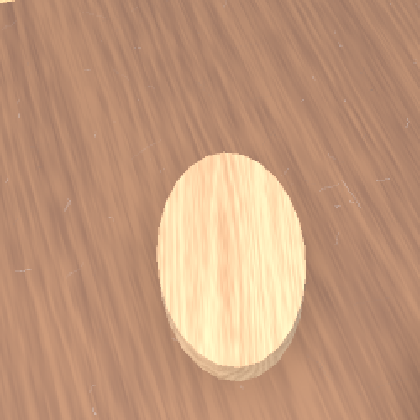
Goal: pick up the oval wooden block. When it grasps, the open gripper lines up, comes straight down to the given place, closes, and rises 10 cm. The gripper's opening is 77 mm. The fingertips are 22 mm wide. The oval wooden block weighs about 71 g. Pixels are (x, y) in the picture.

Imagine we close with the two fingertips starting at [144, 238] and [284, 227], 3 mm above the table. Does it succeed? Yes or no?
No
